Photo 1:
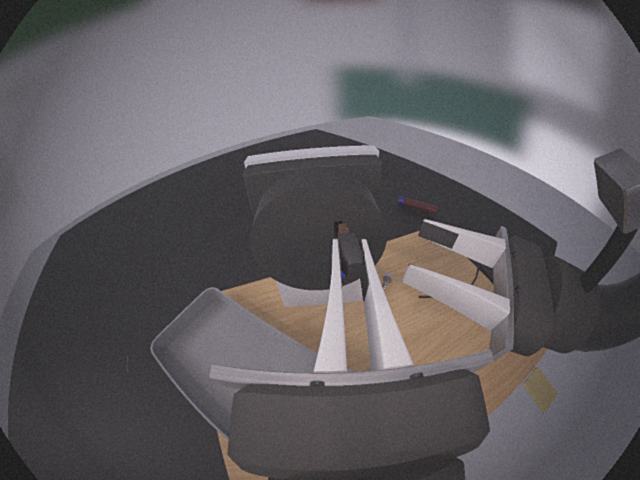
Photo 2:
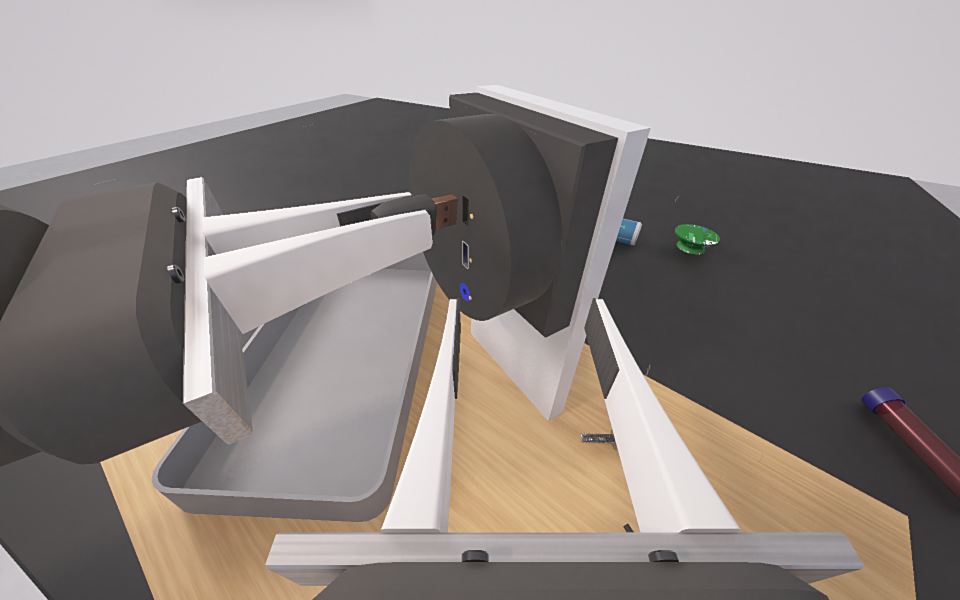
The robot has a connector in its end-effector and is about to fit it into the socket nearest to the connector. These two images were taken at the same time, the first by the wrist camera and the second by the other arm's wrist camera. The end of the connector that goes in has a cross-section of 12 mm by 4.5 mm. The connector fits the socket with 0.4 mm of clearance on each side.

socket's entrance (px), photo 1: [338, 229]
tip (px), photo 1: [341, 231]
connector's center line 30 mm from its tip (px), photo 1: [352, 264]
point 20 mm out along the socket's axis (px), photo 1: [342, 250]
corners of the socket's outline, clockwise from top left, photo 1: [333, 221], [342, 221], [342, 236], [334, 237]
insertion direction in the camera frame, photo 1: [-0.06, -0.64, 0.76]
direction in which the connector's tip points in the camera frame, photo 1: [-0.12, -0.59, 0.80]
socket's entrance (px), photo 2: [465, 211]
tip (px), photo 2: [454, 209]
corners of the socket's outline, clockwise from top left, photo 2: [462, 195], [468, 199], [468, 226], [462, 222]
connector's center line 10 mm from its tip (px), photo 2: [434, 214]
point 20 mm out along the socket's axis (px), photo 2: [424, 221]
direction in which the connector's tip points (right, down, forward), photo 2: [0.79, -0.32, 0.52]
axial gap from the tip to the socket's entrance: 7 mm
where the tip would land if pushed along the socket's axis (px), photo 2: [467, 206]
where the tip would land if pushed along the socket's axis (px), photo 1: [340, 225]
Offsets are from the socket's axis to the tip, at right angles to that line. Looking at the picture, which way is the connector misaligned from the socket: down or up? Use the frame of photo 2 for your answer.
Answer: Up
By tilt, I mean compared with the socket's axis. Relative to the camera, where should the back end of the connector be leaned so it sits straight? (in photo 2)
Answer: Away from the camera
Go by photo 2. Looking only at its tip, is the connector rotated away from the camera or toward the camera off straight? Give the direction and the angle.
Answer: Away from the camera, 4.9°
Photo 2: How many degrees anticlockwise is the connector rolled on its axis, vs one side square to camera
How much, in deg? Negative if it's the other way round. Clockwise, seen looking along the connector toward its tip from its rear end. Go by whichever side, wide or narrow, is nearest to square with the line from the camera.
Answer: -31.5
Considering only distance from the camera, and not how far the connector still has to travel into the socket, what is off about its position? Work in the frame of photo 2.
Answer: It is too close to the camera
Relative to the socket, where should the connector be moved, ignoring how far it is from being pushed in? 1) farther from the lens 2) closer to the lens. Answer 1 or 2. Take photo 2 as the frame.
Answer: 1
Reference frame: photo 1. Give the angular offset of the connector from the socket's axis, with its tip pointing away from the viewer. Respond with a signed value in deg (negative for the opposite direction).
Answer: 2.7
